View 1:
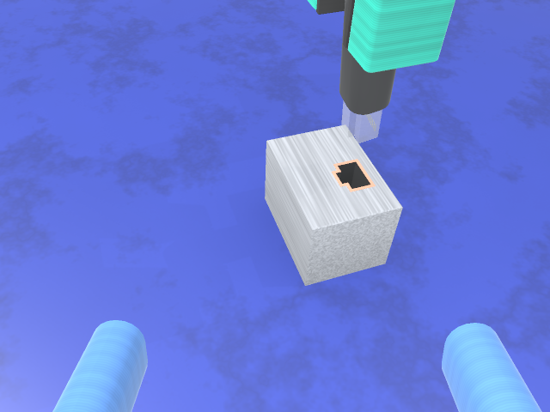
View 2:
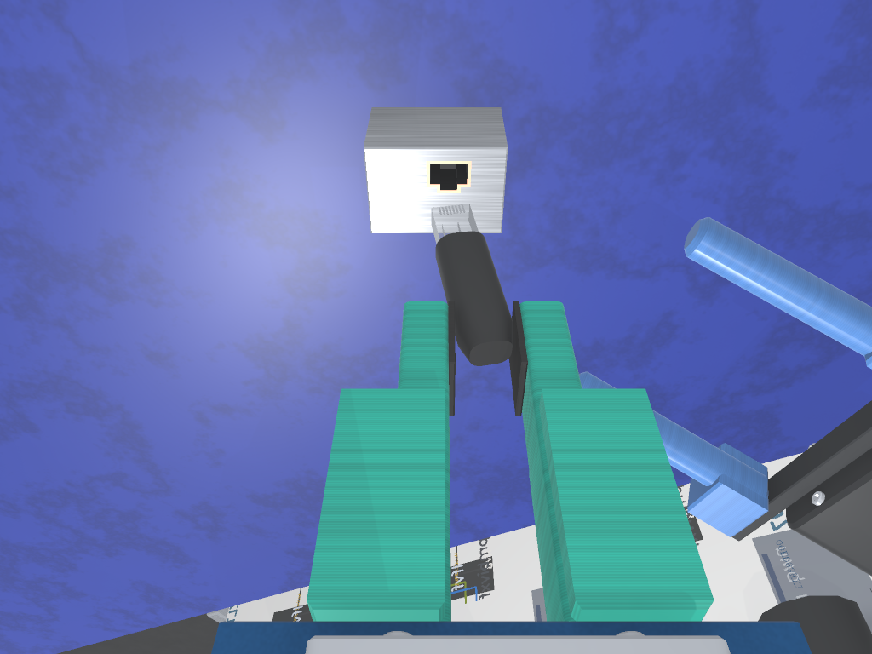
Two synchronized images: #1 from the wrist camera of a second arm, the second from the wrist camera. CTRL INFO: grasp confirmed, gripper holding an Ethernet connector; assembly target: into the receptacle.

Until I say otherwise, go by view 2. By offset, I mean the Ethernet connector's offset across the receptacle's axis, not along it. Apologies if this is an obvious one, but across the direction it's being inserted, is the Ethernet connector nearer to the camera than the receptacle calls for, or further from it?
further

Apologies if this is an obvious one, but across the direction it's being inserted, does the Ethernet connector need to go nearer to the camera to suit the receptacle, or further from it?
nearer

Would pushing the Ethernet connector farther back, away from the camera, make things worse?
Yes

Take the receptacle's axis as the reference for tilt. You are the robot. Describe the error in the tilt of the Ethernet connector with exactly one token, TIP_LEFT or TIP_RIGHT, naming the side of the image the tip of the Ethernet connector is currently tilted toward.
TIP_LEFT

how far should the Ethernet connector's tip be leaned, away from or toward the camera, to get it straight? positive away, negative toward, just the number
+10°

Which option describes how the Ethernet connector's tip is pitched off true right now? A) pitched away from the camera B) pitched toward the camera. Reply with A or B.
B

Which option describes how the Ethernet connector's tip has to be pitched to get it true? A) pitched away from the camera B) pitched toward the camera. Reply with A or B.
A
